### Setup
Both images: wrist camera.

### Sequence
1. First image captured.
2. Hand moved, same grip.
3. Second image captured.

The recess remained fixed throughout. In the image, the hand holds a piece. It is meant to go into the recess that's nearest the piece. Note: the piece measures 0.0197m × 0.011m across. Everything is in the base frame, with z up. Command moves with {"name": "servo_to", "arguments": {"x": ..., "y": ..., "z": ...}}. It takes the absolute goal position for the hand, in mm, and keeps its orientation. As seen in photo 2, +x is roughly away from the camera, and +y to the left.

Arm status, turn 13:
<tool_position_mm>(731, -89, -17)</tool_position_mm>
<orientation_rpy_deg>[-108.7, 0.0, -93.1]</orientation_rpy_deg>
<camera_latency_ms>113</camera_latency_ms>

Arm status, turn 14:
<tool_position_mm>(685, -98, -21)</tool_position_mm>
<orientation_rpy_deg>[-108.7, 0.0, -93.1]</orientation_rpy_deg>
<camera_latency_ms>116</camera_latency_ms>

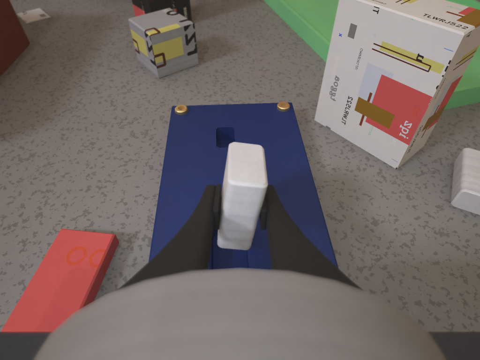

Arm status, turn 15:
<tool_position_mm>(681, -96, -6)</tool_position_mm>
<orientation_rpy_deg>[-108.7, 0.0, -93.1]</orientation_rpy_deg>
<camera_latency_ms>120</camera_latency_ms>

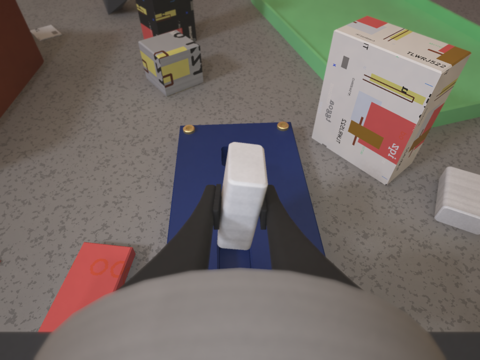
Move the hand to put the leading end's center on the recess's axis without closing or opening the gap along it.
{"name": "servo_to", "arguments": {"x": 680, "y": -96, "z": -6}}
